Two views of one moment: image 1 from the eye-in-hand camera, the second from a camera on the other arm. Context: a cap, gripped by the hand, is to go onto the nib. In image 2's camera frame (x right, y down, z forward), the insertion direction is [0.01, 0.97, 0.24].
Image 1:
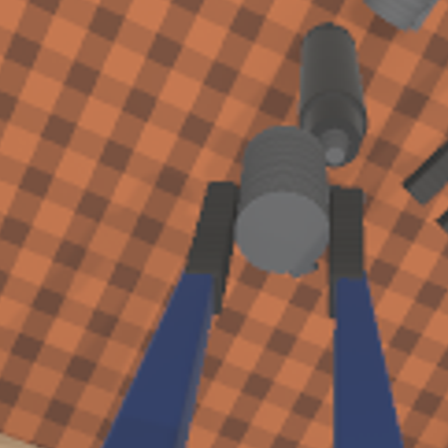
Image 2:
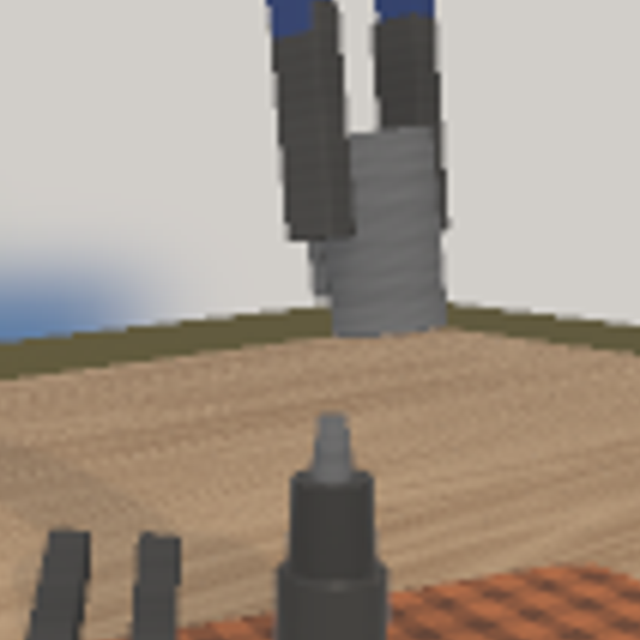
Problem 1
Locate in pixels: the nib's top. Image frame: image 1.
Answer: (335, 156)
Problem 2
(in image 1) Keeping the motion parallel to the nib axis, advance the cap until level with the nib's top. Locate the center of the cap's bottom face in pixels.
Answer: (286, 144)
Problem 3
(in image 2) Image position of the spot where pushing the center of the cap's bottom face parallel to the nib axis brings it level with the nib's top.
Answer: (389, 406)
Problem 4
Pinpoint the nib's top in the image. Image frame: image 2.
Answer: (332, 415)
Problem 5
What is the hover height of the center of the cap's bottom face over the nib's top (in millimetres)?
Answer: 12.3 mm
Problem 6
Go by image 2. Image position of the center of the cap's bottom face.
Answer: (390, 330)
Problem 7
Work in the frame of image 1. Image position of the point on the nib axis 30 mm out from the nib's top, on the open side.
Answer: (338, 204)
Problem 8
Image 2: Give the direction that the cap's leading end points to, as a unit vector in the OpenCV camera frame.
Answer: [0.11, 0.98, 0.17]
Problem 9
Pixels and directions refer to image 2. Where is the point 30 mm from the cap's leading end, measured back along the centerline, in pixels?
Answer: (372, 139)
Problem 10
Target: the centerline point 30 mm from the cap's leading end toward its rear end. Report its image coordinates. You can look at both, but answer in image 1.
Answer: (282, 231)
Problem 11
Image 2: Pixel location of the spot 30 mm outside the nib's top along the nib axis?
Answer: (333, 222)
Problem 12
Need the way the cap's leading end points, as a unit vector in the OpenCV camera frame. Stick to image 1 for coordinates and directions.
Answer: [-0.07, -0.42, 0.90]
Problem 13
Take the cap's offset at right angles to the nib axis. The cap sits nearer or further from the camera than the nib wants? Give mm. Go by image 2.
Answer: Further, 7.7 mm.
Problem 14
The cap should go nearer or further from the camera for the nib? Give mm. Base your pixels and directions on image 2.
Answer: Nearer, 7.7 mm.
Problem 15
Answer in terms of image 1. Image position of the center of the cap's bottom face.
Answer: (284, 162)
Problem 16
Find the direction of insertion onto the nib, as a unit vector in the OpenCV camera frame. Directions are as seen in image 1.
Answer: [-0.07, -0.31, 0.95]
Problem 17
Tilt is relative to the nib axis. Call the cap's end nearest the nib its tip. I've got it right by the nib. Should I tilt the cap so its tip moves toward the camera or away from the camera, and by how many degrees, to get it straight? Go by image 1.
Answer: Tip away from the camera, 7°
